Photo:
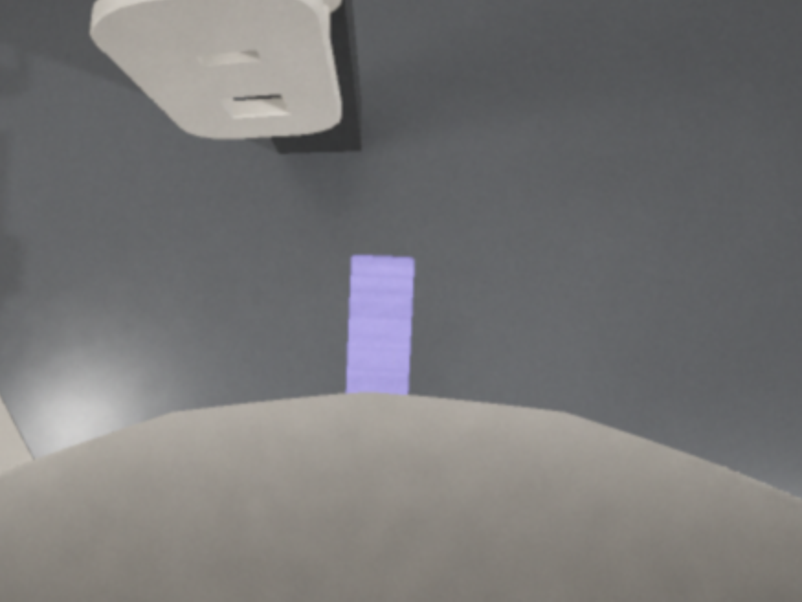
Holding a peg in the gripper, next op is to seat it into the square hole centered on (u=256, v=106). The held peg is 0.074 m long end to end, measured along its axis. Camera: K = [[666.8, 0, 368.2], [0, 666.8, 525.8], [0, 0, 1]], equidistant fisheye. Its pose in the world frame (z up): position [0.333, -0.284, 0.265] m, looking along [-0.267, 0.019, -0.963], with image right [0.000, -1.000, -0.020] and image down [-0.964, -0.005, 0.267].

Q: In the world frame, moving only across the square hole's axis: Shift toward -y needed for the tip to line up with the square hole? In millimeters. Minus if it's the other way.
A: -24.2
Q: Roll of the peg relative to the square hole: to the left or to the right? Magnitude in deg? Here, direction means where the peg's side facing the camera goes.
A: right, 1°
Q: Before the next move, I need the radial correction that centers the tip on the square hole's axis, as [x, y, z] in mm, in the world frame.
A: [0.0, 24.2, -9.3]
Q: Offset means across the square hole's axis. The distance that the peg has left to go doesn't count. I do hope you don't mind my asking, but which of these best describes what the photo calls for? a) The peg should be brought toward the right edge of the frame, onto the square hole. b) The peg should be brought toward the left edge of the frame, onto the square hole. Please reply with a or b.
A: b
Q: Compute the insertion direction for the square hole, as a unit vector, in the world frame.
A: [1.00, 0.00, 0.00]
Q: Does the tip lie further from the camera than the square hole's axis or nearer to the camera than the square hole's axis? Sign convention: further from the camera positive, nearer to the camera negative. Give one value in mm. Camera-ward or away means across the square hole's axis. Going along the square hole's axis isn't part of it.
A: -11.6
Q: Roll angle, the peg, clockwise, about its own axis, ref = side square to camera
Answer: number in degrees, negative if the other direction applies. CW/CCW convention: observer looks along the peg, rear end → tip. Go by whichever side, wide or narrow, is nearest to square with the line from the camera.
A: 1
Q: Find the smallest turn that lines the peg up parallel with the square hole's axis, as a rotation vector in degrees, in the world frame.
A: [0, 1, 2]
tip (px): (382, 259)
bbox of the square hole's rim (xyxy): [221, 95, 288, 117]
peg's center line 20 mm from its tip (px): (377, 372)
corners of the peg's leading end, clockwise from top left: (351, 254), (414, 257), (410, 264), (353, 261)
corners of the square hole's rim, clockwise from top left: (221, 99), (280, 95), (288, 114), (234, 117)
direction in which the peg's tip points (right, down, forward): [0.04, -0.96, -0.28]
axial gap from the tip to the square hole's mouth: 33.1 mm
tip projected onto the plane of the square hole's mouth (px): (382, 84)
